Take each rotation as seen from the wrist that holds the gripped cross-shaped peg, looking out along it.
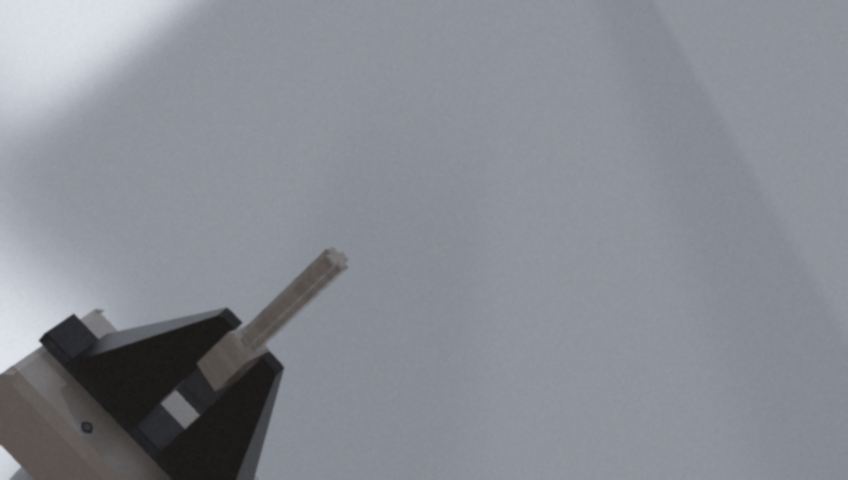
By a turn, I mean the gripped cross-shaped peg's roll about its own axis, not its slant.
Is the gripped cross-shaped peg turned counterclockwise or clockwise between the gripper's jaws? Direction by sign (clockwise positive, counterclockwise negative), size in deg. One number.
-13.7
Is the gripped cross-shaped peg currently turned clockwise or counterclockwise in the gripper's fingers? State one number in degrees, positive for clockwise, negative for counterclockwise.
-13.7
